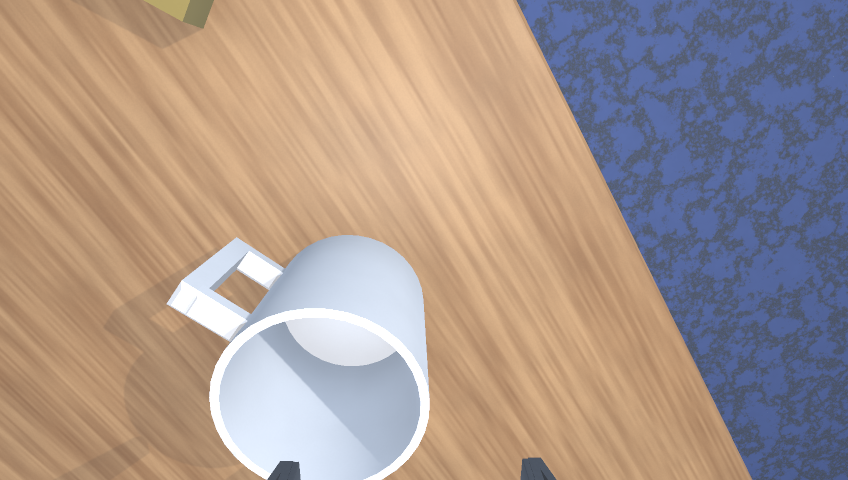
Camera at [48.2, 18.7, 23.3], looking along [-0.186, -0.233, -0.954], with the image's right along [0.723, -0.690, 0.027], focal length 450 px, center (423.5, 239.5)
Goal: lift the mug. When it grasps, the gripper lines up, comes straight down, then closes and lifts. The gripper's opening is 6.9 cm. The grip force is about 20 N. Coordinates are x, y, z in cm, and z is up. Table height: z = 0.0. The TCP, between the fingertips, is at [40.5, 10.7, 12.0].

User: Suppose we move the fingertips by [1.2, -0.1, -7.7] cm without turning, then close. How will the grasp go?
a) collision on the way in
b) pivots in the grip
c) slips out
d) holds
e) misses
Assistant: d

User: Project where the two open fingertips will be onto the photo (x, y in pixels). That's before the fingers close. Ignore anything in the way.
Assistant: [358, 330] and [504, 329]
